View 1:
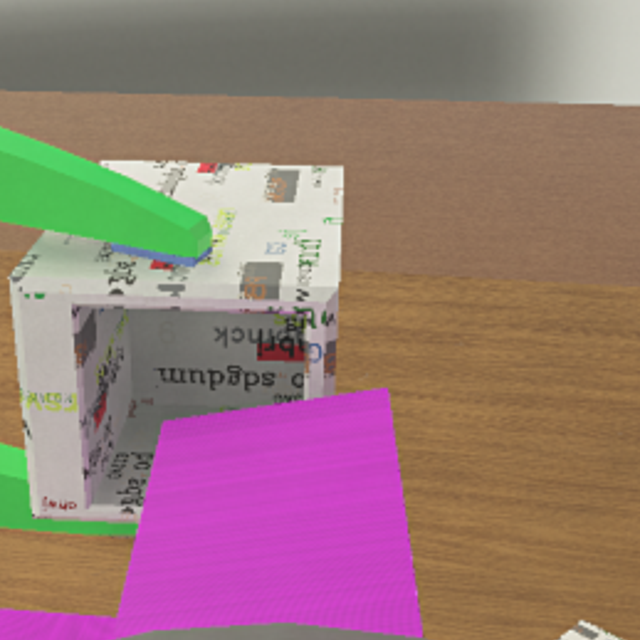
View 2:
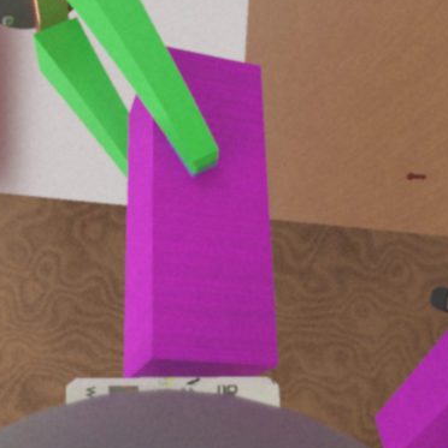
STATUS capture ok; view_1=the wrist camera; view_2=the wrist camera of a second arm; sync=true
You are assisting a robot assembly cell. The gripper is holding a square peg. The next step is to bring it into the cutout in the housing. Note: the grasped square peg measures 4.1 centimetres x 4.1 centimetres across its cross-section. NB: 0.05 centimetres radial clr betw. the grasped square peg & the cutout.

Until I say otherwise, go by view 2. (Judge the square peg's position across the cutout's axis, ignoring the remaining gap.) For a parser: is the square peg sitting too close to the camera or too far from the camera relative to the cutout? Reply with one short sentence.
It is too far from the camera.
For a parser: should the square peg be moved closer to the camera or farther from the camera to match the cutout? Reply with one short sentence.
It should be moved closer to the camera.
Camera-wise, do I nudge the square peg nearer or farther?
nearer
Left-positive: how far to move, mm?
10.3 mm
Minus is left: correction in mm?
-10.3 mm
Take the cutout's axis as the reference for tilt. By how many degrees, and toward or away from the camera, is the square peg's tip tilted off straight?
2 degrees, toward the camera.
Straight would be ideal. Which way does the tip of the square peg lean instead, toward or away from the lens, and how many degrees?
Toward the lens, 2°
